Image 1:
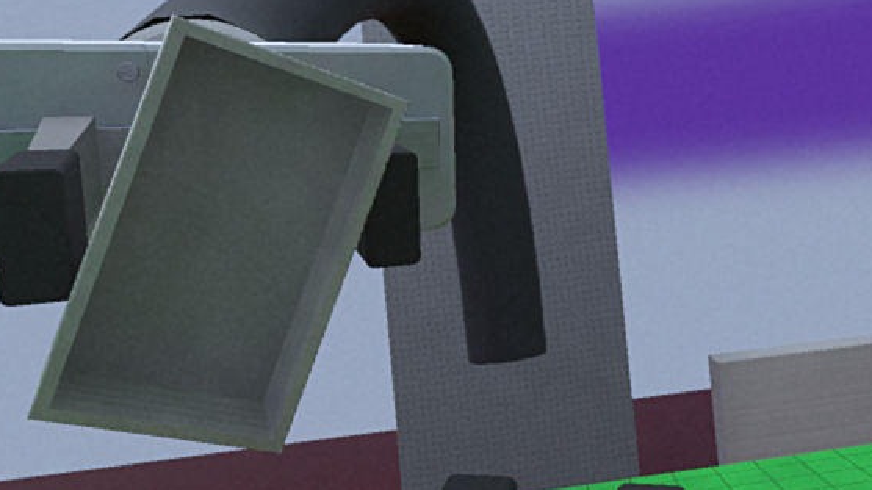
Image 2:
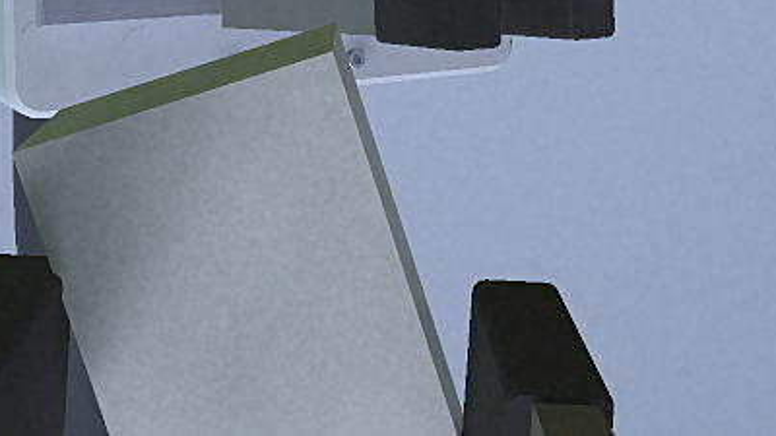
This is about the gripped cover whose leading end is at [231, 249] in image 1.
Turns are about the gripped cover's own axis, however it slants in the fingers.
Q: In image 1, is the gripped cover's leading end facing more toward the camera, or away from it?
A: toward
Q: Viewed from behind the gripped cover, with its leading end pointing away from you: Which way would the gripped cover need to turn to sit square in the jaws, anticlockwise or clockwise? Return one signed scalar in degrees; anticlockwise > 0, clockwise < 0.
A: -21
